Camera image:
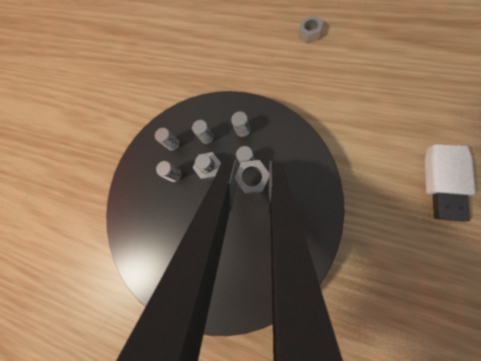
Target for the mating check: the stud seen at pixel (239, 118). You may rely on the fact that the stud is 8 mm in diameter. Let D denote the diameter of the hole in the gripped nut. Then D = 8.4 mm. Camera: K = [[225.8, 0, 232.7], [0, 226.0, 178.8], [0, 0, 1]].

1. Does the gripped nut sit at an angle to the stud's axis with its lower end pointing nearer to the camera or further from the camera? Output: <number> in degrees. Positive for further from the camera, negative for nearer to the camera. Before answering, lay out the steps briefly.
Lower end at (252, 178)
10 mm back along its center line: (251, 175)
If it were straight, that would be at (249, 172)
The difference has a component of 2.8 px nearer to the camera
At about 2.43 px/mm, that's 2.8 / 2.43 = 1.2 mm
Its upper end leans asin(1.2 / 10) = 7° that way, so its lower end points further from the camera
So: 7
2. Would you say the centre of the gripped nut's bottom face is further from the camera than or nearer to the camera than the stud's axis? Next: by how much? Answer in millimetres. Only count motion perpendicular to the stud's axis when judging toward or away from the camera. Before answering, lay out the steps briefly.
Lower end at (252, 178), stud at (239, 118)
Gap along the axis ≈ 2.5 mm
Pushed straight on, it lands at (253, 179)
Its miss has a component of 61.9 px nearer to the camera
Scale that way ≈ 1.99 px/mm
Offset = 61.9 / 1.99 = 31.1 mm
So: 31.1 mm nearer
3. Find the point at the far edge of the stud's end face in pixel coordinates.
(236, 112)
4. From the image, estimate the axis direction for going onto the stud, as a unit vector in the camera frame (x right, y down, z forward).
[0.18, 0.22, 0.96]
